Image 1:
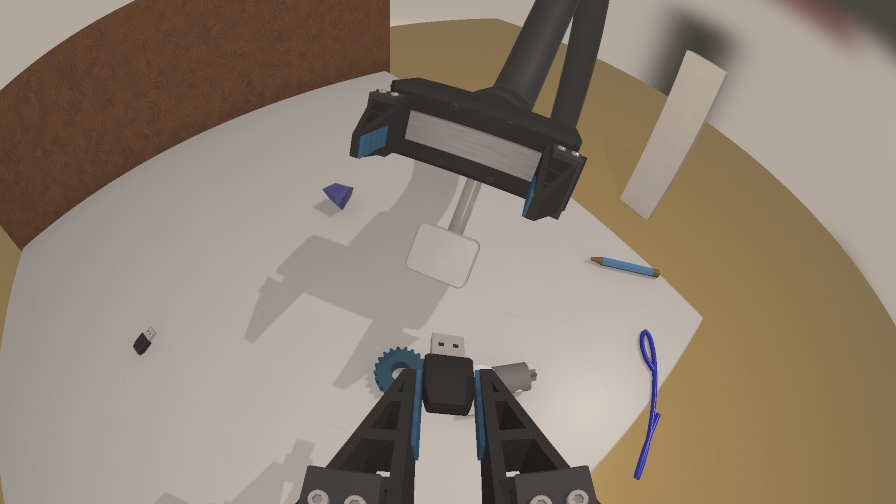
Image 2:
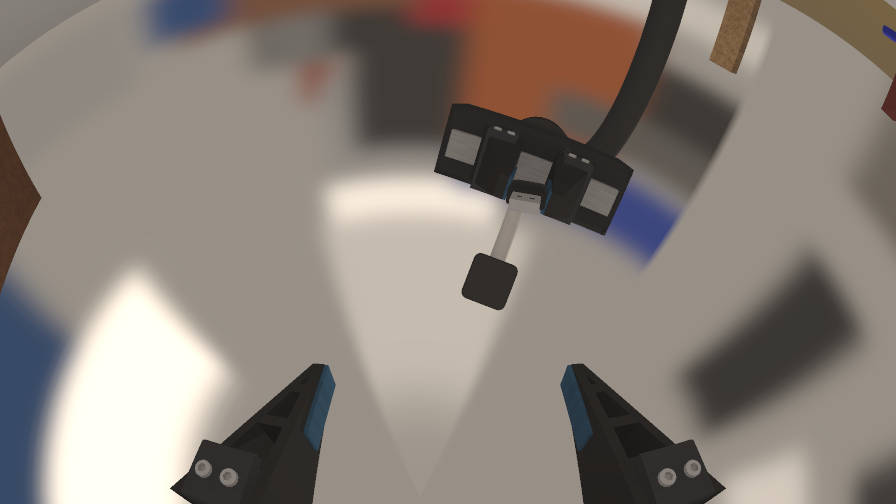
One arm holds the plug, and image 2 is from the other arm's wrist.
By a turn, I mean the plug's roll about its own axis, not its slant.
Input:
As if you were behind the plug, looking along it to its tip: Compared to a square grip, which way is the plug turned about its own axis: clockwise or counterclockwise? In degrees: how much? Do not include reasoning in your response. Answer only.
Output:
clockwise, 11.3°
